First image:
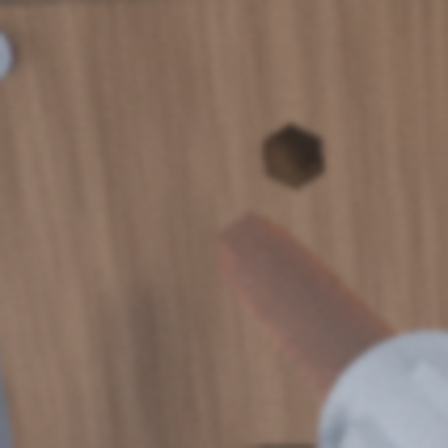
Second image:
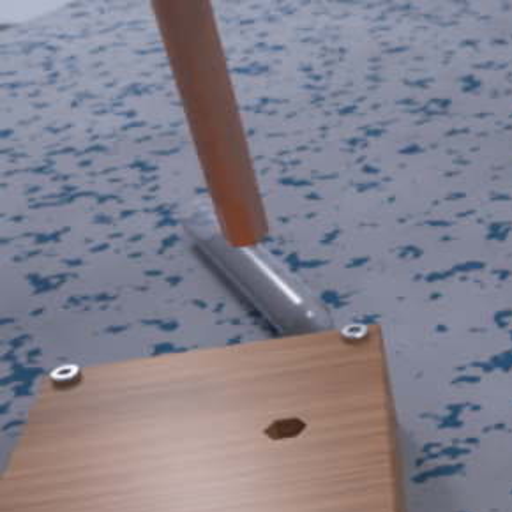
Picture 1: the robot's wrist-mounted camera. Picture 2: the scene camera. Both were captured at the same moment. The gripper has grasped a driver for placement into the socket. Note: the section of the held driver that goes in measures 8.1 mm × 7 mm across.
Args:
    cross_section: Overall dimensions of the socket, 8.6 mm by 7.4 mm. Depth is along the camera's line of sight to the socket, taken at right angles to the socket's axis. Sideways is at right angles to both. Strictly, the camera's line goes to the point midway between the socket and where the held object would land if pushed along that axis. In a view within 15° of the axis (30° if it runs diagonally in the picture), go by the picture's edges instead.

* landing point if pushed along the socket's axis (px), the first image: [292, 146]
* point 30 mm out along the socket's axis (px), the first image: [264, 232]
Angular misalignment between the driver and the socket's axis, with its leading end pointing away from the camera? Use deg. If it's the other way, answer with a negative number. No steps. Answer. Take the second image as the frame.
21
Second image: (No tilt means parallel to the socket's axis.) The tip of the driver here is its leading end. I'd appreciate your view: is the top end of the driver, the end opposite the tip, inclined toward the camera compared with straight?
Yes
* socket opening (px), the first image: [293, 156]
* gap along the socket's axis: 40 mm
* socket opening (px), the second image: [285, 428]
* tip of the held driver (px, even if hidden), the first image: [251, 249]
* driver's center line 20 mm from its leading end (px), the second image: [220, 142]
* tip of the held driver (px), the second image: [246, 234]
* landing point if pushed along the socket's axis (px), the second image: [292, 427]
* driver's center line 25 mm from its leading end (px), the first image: [320, 323]
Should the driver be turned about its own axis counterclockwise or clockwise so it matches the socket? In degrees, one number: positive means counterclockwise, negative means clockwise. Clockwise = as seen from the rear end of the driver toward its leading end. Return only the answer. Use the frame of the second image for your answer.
3
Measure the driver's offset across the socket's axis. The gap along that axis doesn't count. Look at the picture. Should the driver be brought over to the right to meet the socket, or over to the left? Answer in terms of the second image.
left
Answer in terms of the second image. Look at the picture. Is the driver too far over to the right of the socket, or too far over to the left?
right
